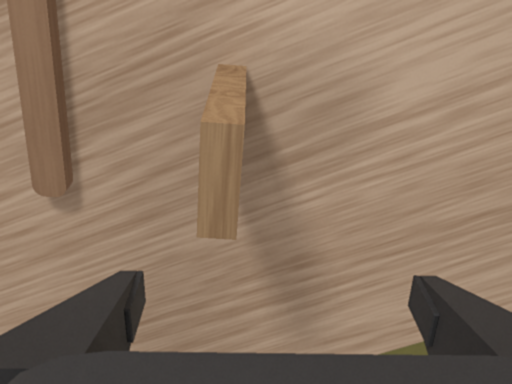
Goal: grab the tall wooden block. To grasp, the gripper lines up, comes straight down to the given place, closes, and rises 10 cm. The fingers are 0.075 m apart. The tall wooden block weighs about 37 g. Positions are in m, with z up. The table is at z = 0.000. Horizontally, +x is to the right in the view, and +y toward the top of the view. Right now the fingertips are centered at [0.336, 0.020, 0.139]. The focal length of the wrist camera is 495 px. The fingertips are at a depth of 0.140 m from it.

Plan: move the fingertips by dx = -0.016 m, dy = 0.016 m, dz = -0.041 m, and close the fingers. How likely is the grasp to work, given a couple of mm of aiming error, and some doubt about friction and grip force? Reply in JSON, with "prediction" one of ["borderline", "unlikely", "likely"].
{"prediction": "borderline"}
